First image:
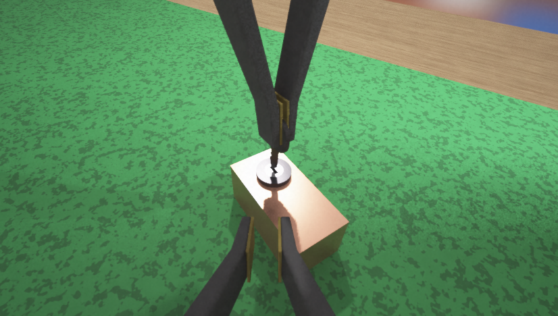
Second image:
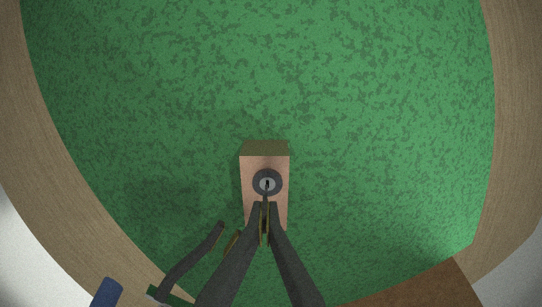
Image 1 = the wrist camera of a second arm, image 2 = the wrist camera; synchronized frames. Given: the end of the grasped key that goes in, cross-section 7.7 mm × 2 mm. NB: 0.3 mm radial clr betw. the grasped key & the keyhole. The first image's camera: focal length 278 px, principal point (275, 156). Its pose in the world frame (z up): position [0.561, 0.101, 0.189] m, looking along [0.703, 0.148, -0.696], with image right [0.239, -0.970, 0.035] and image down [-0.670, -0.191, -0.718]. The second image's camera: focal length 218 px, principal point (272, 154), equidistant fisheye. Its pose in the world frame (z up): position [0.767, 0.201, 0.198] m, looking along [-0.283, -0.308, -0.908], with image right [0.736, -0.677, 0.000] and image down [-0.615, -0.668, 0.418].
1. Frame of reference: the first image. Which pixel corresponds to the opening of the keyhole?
(273, 169)
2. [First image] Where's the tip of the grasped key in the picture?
(272, 166)
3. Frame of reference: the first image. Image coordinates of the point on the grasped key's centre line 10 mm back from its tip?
(273, 157)
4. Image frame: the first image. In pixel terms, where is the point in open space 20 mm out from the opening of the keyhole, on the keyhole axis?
(274, 149)
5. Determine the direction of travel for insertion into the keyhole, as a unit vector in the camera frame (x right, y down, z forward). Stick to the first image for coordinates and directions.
[-0.04, 0.72, 0.70]
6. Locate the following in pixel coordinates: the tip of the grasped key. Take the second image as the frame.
(266, 185)
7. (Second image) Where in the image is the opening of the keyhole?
(267, 184)
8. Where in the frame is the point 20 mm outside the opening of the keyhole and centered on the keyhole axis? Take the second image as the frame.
(266, 198)
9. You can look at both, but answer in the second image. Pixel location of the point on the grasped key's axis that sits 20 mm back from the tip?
(265, 201)
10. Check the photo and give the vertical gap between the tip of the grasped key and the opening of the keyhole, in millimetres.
3.1
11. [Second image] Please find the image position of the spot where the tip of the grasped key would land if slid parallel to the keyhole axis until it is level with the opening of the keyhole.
(266, 183)
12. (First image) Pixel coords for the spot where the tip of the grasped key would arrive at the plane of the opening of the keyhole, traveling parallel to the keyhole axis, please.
(272, 169)
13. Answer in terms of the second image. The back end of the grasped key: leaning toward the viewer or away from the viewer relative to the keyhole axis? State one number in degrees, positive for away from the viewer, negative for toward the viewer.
+4.0
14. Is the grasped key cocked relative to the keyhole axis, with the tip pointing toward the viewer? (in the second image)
Yes
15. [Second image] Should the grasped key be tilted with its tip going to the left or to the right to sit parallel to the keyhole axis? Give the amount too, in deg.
0.0°
